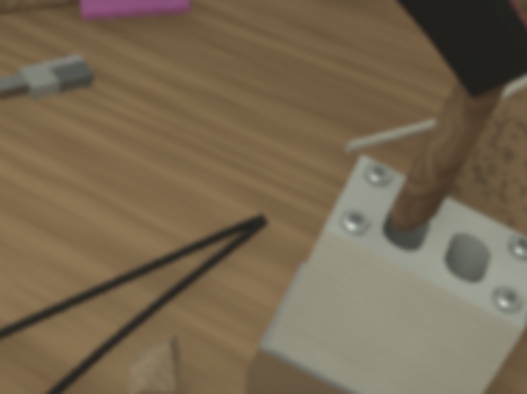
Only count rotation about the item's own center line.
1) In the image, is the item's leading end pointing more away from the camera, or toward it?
Away

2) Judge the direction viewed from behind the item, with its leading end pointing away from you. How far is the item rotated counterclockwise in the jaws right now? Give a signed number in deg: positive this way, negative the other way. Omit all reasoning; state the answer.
-27
